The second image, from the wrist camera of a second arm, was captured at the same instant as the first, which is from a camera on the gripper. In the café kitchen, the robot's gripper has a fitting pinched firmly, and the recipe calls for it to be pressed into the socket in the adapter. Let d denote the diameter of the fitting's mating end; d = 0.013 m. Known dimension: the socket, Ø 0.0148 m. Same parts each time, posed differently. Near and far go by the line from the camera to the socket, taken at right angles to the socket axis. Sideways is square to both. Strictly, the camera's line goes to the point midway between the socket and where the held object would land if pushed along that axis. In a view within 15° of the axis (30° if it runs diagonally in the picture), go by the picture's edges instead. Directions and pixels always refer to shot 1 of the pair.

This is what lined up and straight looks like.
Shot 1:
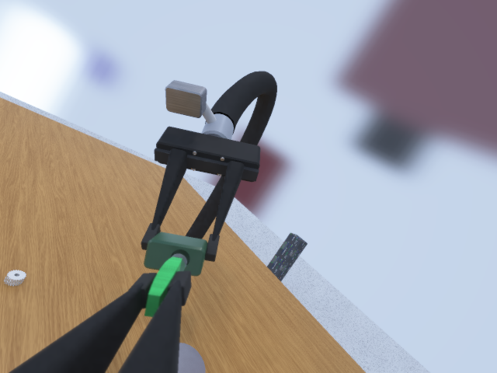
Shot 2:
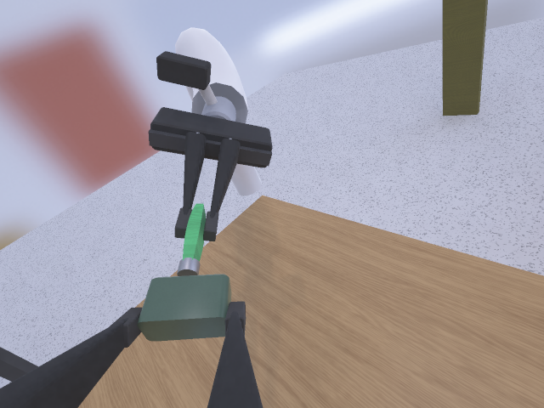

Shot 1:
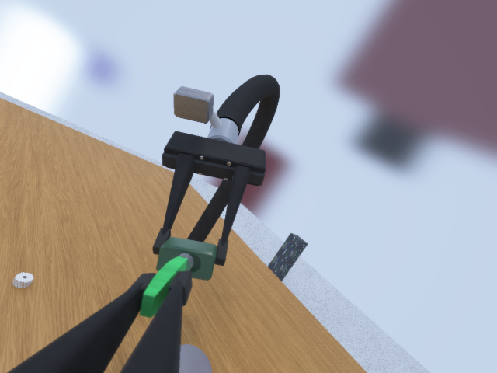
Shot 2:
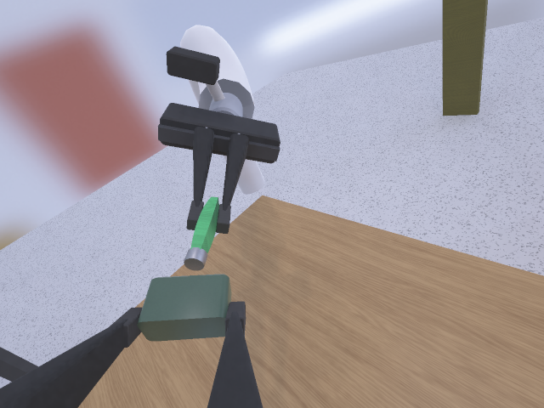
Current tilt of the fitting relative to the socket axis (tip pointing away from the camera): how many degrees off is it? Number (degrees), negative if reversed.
-3

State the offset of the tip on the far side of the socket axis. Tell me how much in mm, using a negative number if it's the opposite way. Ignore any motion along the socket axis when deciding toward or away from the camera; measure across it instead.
-4
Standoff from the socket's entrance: 11 mm

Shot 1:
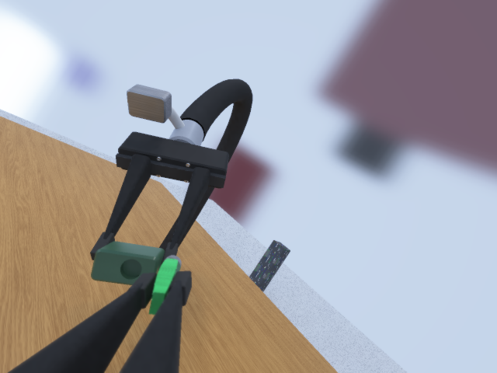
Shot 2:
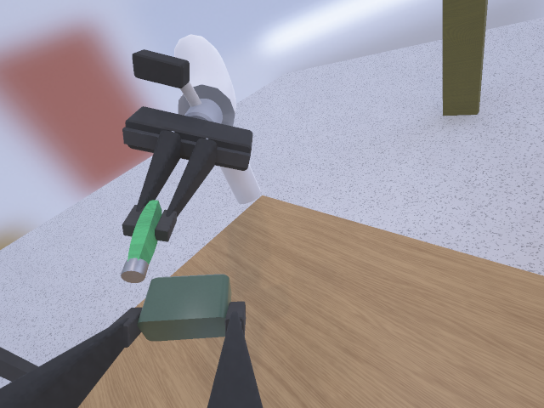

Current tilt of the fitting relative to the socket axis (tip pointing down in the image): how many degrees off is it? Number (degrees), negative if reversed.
0

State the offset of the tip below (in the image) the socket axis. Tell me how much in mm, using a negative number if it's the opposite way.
-3
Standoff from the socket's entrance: 1 mm

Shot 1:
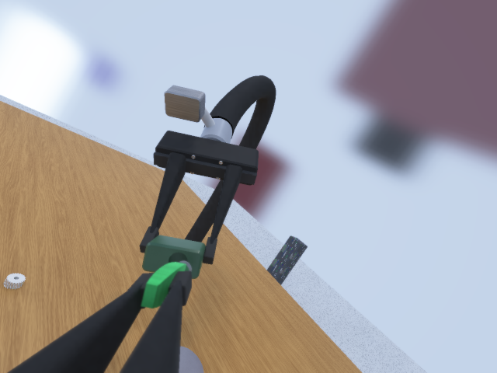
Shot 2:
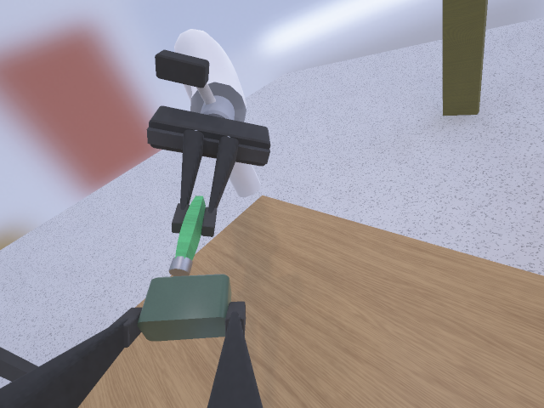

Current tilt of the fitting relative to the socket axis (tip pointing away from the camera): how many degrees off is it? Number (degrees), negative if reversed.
6
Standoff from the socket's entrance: 10 mm

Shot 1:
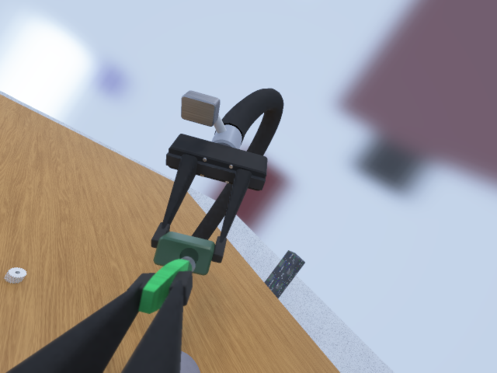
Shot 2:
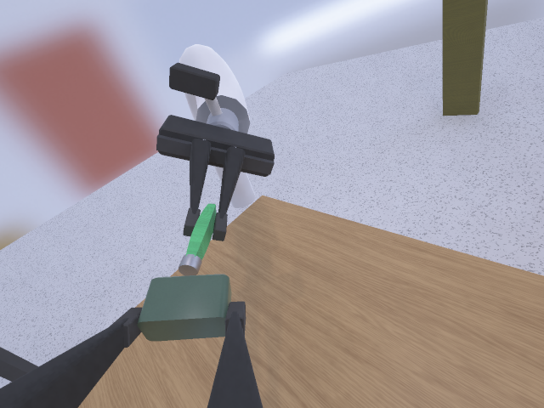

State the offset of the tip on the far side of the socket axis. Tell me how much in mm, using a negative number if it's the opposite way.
2
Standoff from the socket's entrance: 12 mm
